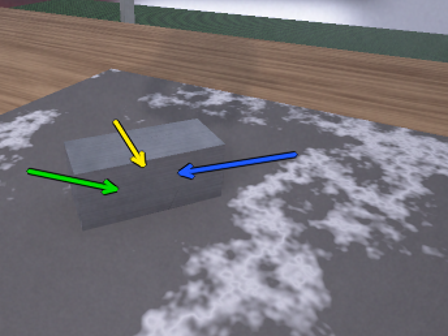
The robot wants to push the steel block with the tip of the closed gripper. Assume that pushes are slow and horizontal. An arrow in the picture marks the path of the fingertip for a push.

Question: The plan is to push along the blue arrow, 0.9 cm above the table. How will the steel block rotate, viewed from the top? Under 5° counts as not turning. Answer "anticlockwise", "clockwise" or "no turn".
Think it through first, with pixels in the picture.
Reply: The push goes from (294, 154) to (180, 172).
In the picture, it goes mostly left.
The center of mass is at (144, 169). Projected to the push's height, it's at (145, 177).
The push's line passes through the center of mass.
Pushing left, through the center of mass, slides it with almost no turn.
Answer: no turn
